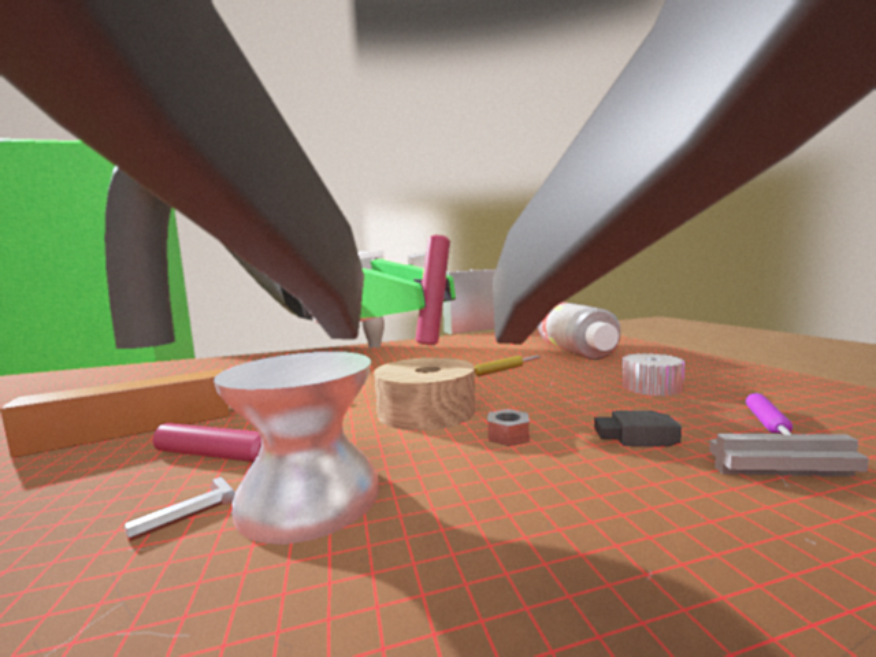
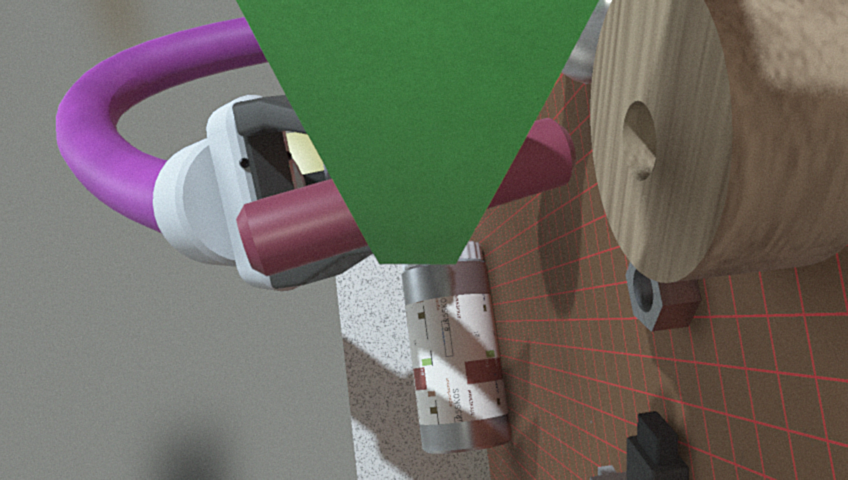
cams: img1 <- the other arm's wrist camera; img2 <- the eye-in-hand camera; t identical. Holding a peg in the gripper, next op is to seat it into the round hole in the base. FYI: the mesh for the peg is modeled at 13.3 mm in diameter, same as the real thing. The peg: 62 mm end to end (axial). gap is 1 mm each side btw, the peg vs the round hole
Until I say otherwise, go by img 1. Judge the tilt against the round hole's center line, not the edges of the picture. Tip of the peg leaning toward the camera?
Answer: Yes
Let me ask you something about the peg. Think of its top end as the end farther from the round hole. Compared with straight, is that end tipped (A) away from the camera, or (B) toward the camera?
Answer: A
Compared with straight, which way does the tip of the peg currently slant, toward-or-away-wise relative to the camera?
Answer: Toward the camera
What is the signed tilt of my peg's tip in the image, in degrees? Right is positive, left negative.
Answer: -10°
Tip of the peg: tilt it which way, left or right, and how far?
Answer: 10° to the right
